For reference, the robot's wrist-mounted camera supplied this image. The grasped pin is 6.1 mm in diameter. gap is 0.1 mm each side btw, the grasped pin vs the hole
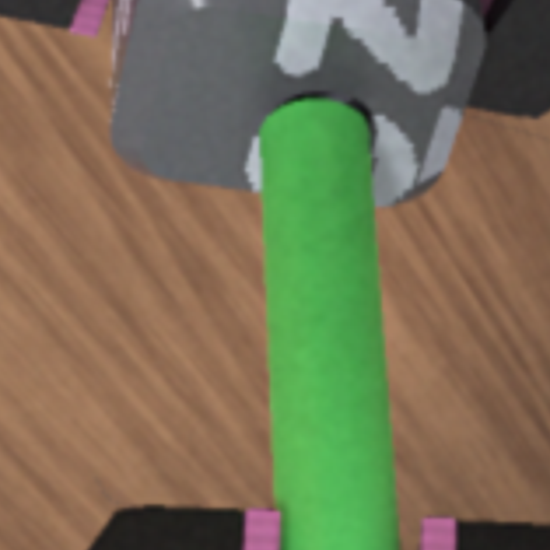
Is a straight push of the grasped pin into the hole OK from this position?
Not yet. Tilt the grasped pin's back end 8.4° closer to the camera, pivoting on its tip. Shift the grasped pin 1.3 mm farther from the camera. Then guide it straight in.
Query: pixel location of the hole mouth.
(321, 133)
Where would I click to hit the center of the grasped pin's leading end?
(314, 135)
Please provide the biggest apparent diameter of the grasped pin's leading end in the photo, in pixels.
109
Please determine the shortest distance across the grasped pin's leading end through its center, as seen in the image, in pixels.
70
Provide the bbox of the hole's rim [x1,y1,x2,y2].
[264, 90, 377, 175]
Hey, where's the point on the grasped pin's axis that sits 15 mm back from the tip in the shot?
(327, 358)
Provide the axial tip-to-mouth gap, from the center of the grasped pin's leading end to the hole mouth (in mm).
1.6
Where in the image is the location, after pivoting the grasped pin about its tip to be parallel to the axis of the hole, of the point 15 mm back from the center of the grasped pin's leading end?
(327, 330)
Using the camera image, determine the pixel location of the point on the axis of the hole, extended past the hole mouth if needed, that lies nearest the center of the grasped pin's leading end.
(322, 153)
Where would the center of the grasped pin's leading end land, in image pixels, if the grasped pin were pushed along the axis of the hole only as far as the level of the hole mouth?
(312, 116)
